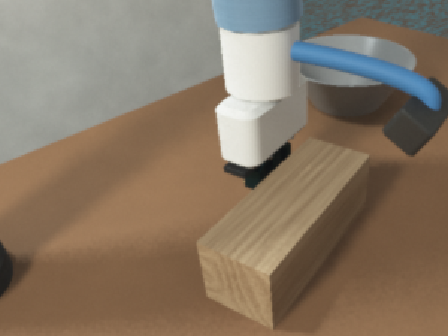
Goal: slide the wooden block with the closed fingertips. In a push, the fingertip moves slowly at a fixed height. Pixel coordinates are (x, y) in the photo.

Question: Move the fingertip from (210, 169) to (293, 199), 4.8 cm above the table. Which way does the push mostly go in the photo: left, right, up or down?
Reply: right

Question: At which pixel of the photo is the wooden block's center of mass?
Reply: (293, 221)

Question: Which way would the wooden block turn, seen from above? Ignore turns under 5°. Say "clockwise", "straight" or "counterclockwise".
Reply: straight
